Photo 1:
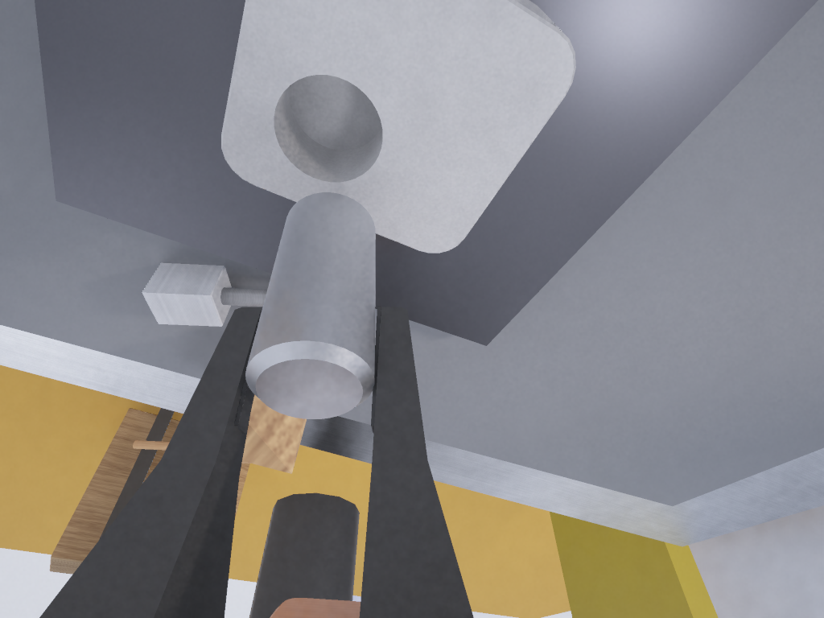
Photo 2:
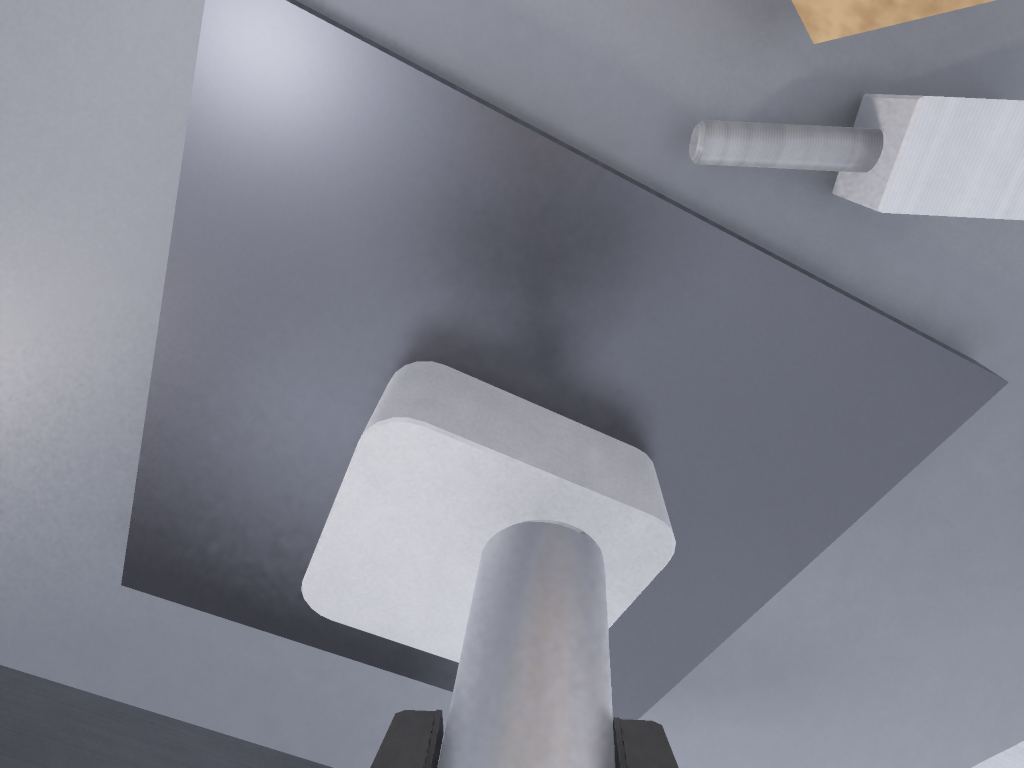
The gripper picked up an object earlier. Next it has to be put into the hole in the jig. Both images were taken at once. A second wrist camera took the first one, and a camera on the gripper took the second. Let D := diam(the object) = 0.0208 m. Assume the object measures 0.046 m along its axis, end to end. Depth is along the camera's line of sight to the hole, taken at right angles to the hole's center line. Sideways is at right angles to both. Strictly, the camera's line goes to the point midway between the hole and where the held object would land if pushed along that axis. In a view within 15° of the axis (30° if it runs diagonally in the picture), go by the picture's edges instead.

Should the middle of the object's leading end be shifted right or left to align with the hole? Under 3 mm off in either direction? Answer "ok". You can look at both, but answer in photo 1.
Left
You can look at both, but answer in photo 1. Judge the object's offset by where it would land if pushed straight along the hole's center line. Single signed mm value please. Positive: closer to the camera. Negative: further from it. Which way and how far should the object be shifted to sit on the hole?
15.5
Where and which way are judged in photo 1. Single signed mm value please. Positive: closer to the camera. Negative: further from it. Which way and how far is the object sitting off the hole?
-15.5
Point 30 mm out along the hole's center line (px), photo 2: (542, 712)
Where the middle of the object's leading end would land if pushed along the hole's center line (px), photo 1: (338, 196)
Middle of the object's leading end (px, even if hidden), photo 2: (542, 559)
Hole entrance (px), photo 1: (329, 133)
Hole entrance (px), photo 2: (543, 564)
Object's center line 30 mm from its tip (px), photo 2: (528, 750)
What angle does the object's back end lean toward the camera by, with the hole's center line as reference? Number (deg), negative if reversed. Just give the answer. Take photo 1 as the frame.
1
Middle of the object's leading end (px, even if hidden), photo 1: (331, 227)
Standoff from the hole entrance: 13.8 mm
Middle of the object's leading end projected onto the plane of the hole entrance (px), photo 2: (542, 503)
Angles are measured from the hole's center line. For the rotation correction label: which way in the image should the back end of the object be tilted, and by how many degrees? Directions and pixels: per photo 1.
Left, 3°
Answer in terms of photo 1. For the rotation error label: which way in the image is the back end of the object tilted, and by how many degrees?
Right, 3°
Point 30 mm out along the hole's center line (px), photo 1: (307, 202)
